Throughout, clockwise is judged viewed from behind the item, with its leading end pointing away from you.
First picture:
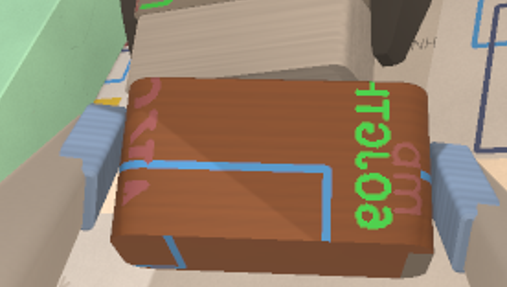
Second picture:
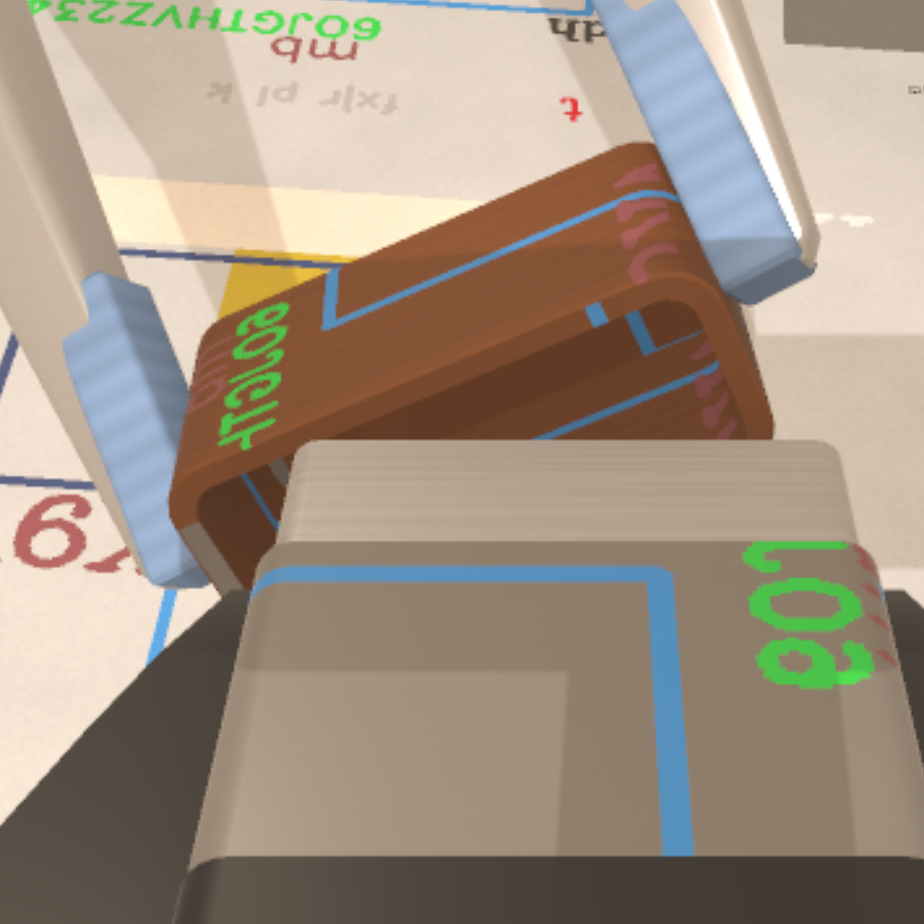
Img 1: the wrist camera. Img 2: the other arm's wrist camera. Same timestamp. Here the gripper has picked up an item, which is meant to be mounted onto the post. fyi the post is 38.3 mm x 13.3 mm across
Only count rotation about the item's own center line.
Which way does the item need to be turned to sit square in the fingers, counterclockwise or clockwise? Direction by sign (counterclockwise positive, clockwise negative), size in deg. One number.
-7

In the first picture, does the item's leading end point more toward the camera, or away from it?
away
